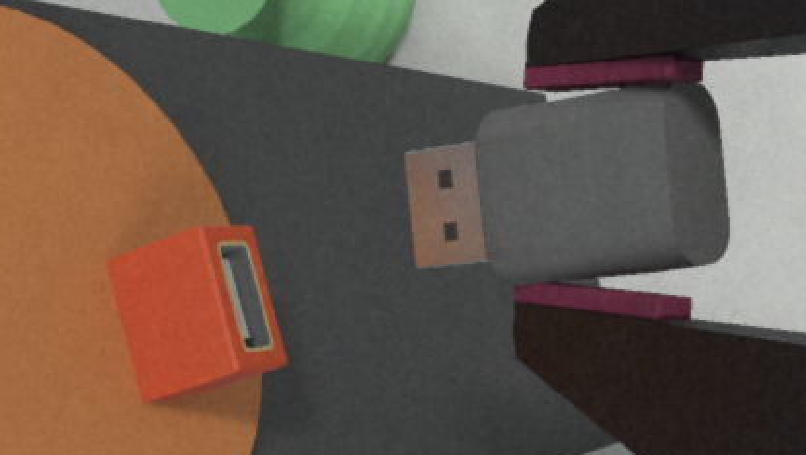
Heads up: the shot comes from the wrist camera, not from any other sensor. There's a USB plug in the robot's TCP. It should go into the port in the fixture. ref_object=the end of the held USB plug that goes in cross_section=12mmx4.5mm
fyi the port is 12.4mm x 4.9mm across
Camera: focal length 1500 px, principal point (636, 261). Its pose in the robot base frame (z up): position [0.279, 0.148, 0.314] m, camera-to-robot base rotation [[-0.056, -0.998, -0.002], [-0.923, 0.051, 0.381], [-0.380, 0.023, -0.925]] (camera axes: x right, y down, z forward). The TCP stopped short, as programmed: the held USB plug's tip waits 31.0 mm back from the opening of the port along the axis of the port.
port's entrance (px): (245, 296)
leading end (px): (423, 209)
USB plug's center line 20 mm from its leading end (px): (571, 189)
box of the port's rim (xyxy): [219, 245, 271, 348]
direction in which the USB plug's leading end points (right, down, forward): [-0.79, 0.08, 0.60]
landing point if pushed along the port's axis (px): (194, 293)

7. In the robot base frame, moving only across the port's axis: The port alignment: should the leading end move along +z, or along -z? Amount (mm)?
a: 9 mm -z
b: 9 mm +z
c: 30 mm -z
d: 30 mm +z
a

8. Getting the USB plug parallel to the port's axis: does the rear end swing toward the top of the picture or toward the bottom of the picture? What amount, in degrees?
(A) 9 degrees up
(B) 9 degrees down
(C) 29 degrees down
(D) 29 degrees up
A

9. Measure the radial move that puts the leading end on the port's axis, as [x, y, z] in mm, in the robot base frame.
[-0.7, -0.2, -9.0]

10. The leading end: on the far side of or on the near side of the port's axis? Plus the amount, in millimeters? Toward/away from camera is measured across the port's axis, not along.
9 mm to the near side

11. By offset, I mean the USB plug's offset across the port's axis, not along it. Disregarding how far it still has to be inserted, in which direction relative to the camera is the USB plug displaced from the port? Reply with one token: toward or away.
toward

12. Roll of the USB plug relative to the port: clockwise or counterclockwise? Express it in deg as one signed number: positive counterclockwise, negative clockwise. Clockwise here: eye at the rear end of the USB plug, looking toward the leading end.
0

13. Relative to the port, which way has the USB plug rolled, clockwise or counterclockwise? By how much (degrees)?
0 degrees

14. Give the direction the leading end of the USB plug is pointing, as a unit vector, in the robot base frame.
[-0.03, 0.97, -0.25]

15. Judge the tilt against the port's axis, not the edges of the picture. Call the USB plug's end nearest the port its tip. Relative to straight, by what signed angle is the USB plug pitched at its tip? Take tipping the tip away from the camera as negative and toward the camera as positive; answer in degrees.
-17°

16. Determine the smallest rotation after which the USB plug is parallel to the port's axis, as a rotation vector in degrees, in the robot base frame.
[14, 4, 12]
